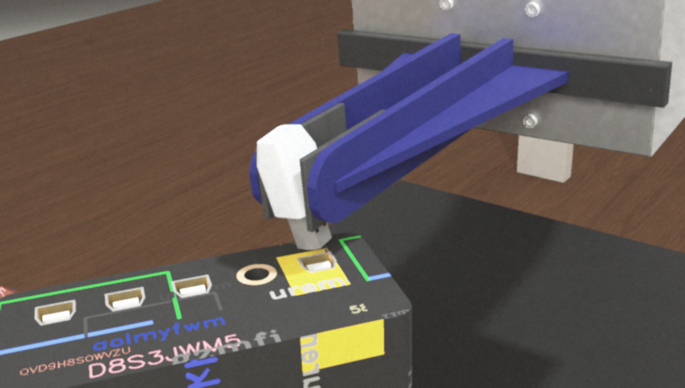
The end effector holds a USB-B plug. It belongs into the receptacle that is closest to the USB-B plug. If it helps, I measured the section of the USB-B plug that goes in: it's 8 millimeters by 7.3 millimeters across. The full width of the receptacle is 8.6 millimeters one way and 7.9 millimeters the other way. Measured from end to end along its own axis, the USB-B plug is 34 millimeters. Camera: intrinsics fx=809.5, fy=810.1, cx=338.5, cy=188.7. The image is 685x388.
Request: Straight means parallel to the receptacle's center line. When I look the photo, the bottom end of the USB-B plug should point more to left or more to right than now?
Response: left

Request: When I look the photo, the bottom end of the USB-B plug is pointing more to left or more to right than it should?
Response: right

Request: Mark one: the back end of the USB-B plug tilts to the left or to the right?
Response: left

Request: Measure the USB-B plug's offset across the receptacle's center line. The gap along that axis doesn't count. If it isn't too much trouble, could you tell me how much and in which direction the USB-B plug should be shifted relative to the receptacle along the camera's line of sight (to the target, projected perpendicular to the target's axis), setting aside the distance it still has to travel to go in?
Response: 4.0 mm toward the camera

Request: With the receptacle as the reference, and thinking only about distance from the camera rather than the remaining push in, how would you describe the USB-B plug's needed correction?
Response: Closer to the camera

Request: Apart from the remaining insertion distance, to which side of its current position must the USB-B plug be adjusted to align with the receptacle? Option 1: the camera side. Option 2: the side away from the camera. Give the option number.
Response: 1

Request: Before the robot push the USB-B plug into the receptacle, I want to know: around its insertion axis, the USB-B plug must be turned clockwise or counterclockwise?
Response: Clockwise

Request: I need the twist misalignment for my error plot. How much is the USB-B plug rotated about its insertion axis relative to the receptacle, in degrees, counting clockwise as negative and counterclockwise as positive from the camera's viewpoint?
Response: 37°
